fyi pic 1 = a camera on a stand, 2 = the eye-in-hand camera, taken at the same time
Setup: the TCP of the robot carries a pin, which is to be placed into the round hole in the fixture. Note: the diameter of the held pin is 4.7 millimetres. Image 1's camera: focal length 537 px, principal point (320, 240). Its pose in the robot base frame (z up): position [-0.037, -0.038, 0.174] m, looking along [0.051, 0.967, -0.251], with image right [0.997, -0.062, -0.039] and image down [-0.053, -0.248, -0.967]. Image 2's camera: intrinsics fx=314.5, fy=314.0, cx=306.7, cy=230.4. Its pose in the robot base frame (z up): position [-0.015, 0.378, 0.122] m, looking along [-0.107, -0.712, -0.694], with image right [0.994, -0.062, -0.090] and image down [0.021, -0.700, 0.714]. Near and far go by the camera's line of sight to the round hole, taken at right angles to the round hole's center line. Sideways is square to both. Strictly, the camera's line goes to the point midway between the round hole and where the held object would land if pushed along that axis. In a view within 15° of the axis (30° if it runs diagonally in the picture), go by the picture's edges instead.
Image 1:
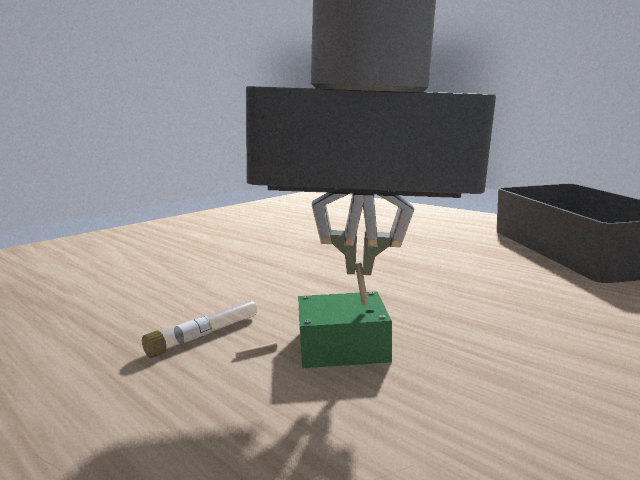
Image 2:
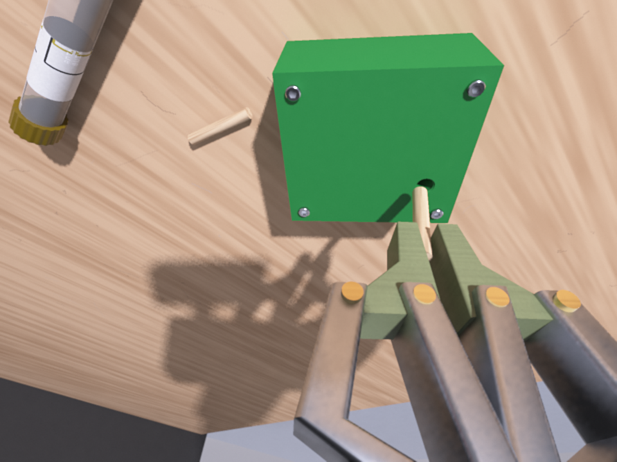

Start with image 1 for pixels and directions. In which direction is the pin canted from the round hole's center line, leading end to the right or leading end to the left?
Right
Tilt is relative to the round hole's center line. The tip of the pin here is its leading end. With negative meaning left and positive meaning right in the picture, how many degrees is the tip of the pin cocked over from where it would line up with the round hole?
8.2°
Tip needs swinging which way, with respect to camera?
Away from the camera.
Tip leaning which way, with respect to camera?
Toward the camera.
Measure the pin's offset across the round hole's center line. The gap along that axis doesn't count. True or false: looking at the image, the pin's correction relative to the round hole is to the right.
True
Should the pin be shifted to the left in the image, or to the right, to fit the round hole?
It should be shifted to the right.
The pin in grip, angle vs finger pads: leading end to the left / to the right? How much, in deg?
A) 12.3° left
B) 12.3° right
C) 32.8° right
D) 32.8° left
B
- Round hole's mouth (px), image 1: (369, 311)
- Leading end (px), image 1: (365, 304)
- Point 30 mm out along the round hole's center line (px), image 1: (368, 270)
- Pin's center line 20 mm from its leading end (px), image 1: (360, 276)
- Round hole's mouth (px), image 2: (424, 186)
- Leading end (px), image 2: (419, 192)
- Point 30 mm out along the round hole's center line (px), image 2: (442, 251)
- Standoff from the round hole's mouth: 5.2 mm
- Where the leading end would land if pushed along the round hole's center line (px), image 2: (417, 183)
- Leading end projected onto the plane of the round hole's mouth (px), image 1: (365, 311)
